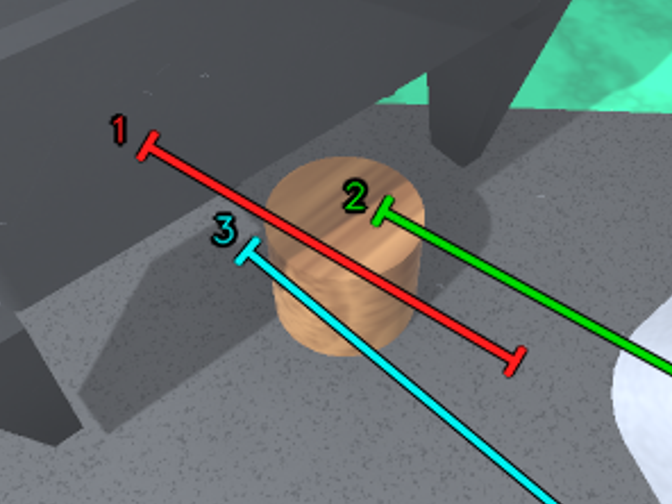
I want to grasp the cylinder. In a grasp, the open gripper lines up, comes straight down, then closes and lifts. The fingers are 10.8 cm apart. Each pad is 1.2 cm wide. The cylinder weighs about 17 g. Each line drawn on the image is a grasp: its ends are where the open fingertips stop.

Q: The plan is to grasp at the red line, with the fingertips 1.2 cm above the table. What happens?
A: It's held firmly, and lifts cleanly.
